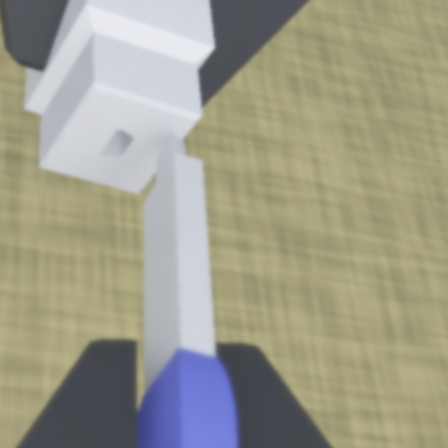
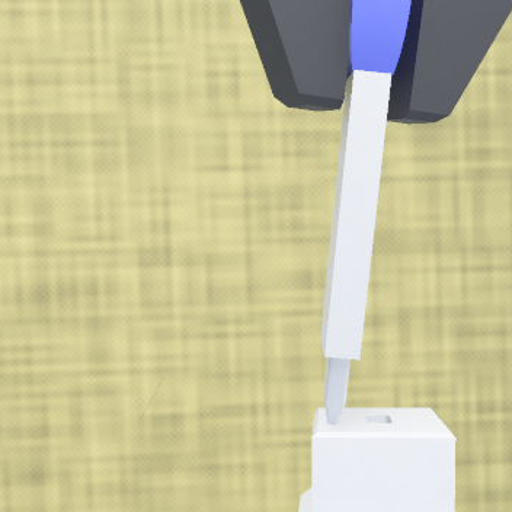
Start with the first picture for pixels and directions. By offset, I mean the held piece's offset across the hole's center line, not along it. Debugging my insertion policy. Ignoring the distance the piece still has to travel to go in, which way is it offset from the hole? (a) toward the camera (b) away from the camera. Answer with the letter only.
a
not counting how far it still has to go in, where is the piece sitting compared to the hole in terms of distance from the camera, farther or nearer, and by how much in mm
nearer, 1 mm
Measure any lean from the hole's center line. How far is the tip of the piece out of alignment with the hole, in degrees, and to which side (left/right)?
2 degrees, right
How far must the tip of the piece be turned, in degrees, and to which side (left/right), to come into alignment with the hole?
2 degrees, left
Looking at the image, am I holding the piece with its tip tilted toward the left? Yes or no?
No
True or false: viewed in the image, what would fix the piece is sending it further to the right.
False
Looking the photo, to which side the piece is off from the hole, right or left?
Right
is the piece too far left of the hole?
no
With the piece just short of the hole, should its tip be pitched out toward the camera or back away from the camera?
Out toward the camera
